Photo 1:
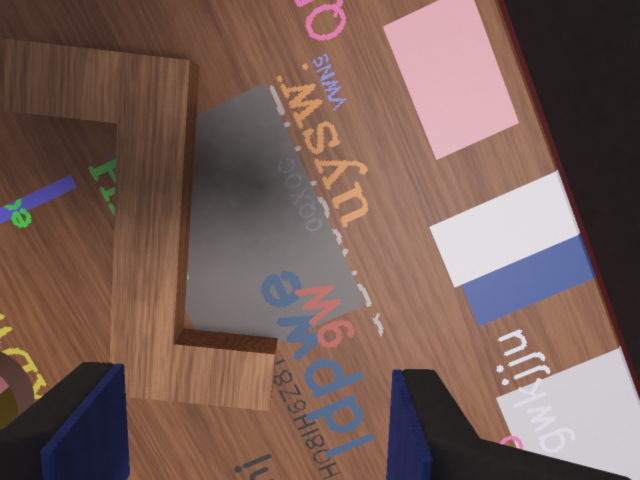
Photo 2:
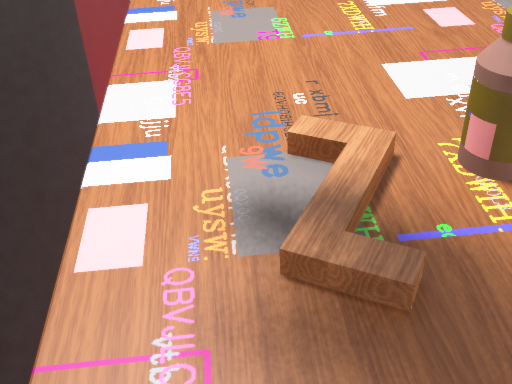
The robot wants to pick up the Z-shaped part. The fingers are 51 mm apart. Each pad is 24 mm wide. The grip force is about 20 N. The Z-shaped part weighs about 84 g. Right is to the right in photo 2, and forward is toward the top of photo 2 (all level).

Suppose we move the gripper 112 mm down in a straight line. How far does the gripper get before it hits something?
All the way
